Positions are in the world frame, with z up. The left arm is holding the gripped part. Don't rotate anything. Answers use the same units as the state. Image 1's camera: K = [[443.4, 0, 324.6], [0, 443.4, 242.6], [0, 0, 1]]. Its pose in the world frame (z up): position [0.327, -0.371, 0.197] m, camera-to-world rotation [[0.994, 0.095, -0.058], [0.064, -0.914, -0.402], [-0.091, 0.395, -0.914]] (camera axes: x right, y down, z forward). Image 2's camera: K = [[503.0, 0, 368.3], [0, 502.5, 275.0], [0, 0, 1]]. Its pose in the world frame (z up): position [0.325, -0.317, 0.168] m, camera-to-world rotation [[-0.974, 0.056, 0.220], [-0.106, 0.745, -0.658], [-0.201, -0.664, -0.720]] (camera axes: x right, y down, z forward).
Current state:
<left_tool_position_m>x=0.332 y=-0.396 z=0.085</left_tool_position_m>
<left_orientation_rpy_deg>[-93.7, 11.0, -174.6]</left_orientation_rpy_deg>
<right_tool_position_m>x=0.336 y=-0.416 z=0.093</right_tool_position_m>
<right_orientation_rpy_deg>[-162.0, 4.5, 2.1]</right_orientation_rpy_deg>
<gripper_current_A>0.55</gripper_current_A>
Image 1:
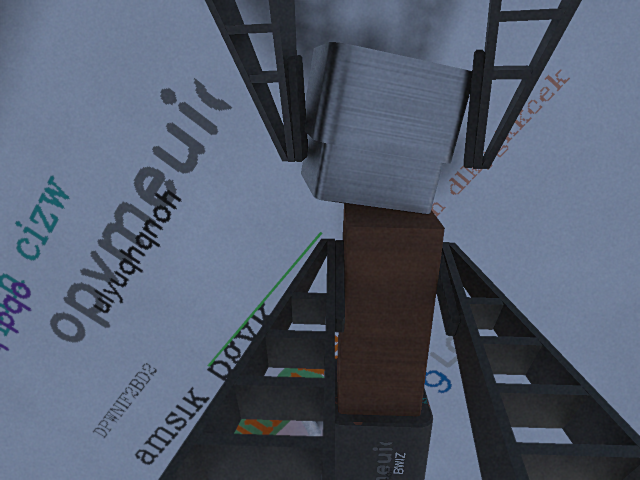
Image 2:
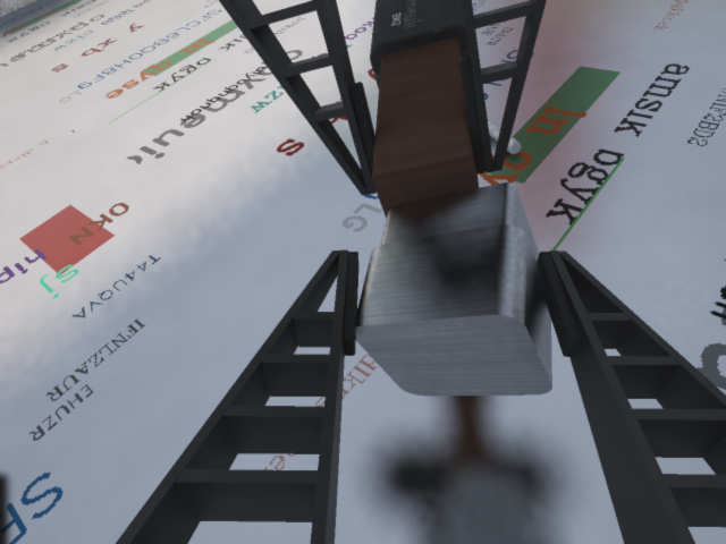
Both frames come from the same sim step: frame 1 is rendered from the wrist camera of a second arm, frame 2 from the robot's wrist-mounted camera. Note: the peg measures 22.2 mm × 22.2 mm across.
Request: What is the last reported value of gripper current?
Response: 0.55 A
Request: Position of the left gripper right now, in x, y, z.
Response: x=0.332 y=-0.396 z=0.085
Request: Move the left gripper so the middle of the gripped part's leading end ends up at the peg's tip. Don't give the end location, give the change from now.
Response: x=0.008 y=-0.002 z=0.010
